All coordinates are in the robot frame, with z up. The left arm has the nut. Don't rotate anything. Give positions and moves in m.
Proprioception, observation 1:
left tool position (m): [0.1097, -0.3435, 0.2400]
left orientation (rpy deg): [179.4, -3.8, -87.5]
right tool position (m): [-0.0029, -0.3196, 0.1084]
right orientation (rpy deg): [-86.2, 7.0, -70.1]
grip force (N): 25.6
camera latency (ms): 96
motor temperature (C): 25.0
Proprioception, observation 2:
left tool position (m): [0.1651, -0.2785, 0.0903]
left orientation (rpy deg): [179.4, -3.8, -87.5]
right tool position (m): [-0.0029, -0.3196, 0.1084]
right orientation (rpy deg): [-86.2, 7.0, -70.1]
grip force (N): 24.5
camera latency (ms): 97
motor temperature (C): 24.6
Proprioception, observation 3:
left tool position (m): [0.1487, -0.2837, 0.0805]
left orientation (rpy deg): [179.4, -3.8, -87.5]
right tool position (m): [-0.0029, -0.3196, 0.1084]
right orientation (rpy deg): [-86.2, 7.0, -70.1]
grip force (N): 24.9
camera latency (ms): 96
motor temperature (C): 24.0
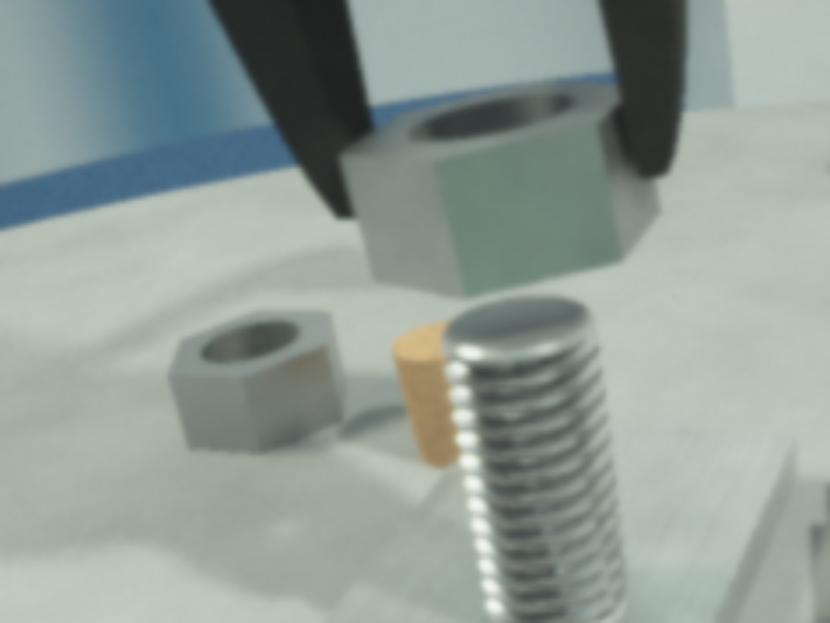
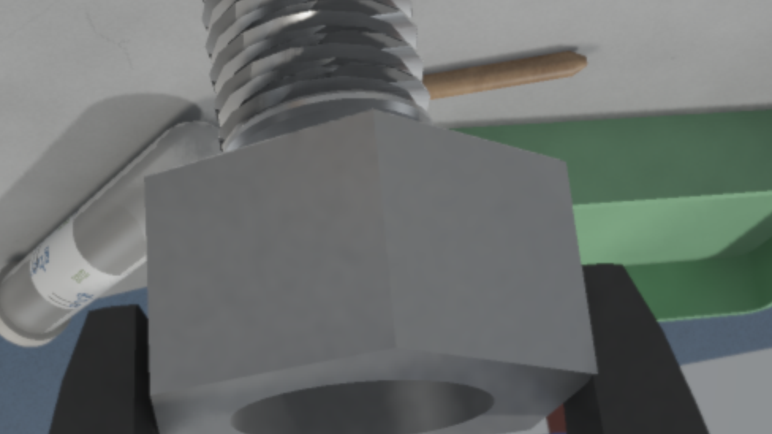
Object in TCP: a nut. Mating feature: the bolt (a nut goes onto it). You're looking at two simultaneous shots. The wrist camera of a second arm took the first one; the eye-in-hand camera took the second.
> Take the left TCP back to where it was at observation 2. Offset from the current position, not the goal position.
[0.0164, 0.0052, 0.0098]
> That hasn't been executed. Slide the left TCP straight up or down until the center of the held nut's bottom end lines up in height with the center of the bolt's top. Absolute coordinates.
[0.1487, -0.2837, 0.0708]
